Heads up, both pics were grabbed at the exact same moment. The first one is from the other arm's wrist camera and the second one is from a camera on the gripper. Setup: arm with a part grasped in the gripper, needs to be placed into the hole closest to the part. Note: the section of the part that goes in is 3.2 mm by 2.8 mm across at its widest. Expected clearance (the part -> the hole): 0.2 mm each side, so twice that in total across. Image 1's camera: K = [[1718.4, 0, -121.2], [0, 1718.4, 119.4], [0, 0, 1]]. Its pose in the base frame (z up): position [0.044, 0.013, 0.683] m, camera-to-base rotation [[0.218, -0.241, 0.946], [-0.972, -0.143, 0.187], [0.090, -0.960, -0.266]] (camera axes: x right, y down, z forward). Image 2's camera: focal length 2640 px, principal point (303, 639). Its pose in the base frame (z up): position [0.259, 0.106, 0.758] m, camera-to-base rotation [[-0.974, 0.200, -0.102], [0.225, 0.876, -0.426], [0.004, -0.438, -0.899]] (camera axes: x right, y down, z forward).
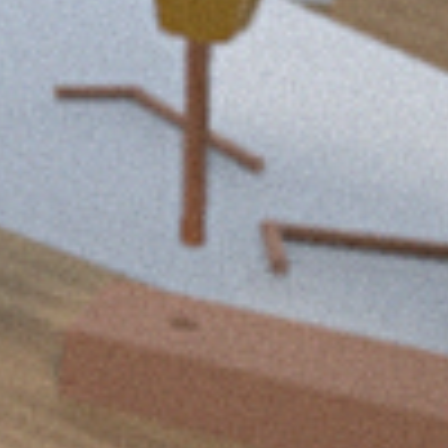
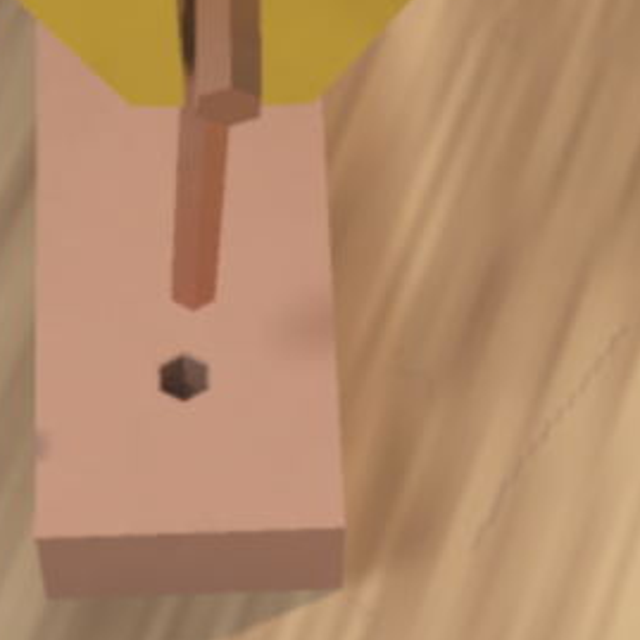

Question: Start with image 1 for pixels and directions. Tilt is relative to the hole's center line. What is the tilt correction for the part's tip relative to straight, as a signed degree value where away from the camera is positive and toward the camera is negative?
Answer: -2°
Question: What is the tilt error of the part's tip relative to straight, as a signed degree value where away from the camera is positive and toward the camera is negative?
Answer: +2°
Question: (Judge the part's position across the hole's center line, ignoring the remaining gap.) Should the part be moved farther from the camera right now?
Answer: Yes
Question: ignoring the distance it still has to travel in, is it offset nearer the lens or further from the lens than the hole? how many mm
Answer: nearer the lens, 1 mm
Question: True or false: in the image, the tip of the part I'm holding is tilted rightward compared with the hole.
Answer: True
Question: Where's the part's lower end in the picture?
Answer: (192, 244)
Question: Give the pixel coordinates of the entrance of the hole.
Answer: (183, 323)
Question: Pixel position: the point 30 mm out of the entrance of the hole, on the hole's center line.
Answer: (218, 86)
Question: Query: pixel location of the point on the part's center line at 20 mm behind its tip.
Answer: (197, 84)
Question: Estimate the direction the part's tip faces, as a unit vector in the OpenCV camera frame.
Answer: [0.03, 0.96, 0.28]
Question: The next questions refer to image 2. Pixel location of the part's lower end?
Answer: (192, 290)
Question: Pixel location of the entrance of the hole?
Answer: (183, 376)
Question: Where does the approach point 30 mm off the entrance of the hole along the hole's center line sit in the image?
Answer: (163, 99)
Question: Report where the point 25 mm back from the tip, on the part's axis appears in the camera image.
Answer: (206, 75)
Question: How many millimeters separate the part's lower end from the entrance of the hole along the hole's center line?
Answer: 11 mm
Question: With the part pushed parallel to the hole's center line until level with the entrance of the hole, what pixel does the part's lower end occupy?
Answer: (198, 377)
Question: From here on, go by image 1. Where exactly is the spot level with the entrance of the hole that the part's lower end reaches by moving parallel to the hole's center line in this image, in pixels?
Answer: (180, 325)
